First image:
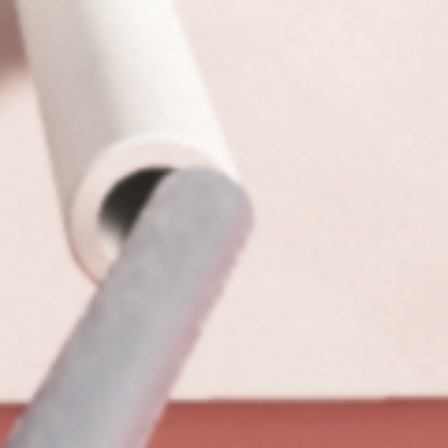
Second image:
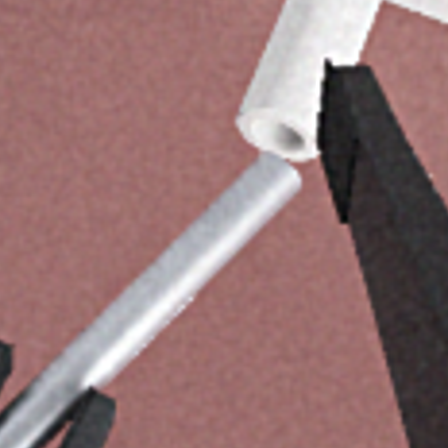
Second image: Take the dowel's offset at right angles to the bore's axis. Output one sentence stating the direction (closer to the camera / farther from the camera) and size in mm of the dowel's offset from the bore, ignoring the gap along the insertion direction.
The dowel is 3.2 mm closer to the camera.
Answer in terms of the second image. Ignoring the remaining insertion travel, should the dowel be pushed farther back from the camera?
Yes.
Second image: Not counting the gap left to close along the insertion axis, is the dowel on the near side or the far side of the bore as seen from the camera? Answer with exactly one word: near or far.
near
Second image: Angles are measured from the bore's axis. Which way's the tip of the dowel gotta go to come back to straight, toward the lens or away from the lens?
Away
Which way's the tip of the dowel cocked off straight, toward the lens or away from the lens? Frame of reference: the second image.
Toward
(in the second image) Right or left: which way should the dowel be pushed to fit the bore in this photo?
It should be pushed to the left.
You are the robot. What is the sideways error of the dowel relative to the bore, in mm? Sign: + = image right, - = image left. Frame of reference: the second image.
+2.3 mm
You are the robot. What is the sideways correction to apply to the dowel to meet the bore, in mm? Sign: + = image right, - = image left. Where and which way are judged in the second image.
-2.3 mm
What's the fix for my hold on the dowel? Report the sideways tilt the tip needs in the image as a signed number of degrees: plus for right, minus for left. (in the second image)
-21°
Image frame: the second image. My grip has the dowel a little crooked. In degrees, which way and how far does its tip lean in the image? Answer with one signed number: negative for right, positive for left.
-21°
